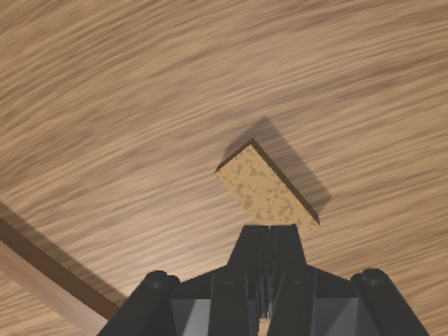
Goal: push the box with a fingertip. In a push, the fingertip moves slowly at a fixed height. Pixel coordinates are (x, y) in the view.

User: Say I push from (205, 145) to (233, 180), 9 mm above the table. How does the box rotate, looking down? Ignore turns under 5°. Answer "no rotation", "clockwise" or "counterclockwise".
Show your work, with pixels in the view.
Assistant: In the view, it goes mostly down.
The center of mass is at (268, 195).
The push's line passes left of the center of mass.
Pushing down, left of the center of mass, turns it counterclockwise.
Answer: counterclockwise
